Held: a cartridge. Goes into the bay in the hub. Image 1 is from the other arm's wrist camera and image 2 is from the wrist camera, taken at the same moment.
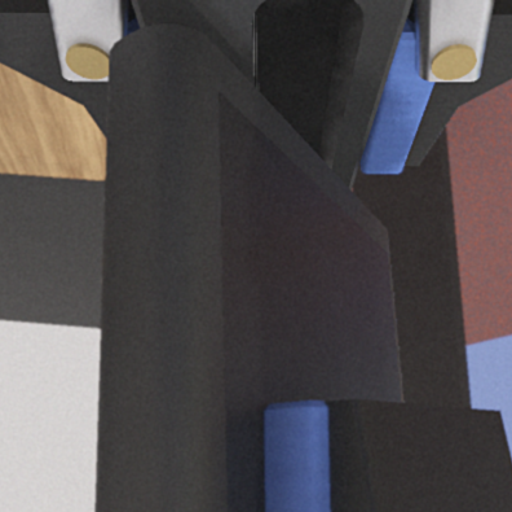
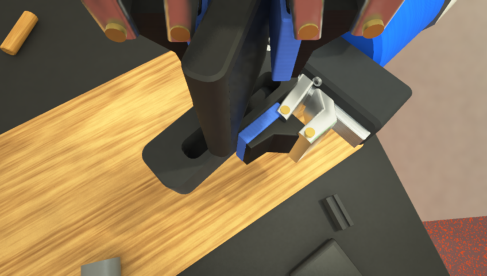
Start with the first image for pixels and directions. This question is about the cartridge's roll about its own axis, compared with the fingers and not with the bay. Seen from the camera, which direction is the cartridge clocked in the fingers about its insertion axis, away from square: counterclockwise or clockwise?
clockwise

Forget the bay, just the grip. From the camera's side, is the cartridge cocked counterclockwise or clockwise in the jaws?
clockwise

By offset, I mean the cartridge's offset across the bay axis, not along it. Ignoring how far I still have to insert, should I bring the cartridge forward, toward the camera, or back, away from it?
I should bring it back.

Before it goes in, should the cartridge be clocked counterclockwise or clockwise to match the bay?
clockwise

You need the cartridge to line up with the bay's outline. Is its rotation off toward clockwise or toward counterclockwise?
It's off toward counterclockwise.

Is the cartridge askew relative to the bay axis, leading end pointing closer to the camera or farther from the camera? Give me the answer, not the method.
farther

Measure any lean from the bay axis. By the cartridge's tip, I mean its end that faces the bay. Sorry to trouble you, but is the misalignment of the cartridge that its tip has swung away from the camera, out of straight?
Yes

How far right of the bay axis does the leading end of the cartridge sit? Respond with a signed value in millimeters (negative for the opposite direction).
-1.1

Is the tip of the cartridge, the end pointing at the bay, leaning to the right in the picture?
No

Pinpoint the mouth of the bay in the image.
(297, 149)

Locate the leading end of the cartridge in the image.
(288, 166)

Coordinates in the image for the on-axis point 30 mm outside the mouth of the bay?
(300, 376)

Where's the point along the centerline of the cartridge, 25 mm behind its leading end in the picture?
(299, 370)

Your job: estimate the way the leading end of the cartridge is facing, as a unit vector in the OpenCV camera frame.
[-0.04, -0.97, 0.25]

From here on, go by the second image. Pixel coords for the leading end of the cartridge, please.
(238, 98)

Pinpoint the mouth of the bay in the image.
(233, 112)

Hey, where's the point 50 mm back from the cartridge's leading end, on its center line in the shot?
(241, 6)

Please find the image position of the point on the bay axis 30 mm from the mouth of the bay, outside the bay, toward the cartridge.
(227, 75)

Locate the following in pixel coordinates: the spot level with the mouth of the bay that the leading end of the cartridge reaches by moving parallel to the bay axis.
(239, 103)

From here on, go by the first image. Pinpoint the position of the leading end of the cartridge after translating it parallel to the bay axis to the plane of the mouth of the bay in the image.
(287, 129)
